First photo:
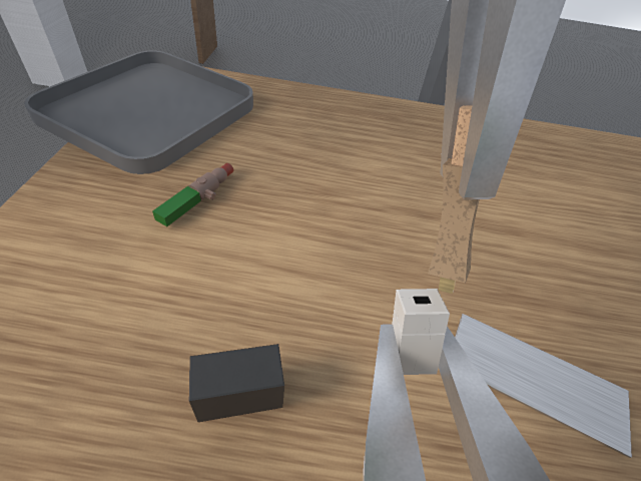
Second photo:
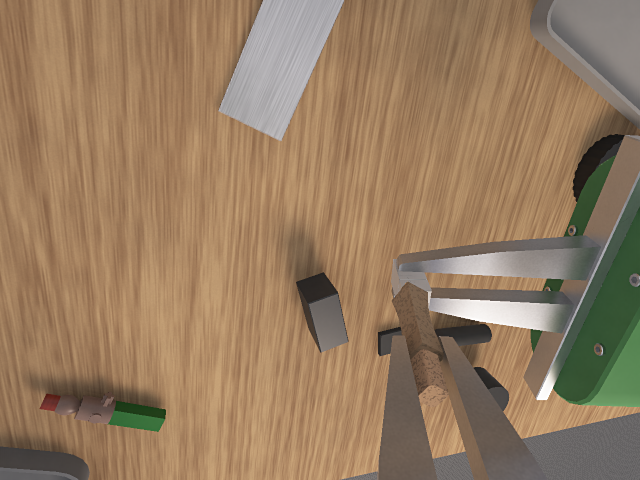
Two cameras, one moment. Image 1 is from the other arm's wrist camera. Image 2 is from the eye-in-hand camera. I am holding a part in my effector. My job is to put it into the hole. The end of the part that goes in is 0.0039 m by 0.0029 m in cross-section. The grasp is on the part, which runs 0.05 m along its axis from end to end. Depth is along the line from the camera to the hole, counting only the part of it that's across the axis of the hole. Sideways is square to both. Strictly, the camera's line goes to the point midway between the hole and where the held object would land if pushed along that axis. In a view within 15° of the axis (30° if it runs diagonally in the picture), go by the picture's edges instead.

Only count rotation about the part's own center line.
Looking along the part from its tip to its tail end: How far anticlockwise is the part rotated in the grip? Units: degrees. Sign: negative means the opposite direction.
+30
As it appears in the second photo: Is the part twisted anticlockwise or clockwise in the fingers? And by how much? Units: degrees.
30 degrees clockwise
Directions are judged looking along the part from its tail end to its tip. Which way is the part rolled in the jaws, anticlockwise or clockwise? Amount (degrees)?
30 degrees clockwise
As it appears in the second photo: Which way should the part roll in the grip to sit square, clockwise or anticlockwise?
Anticlockwise
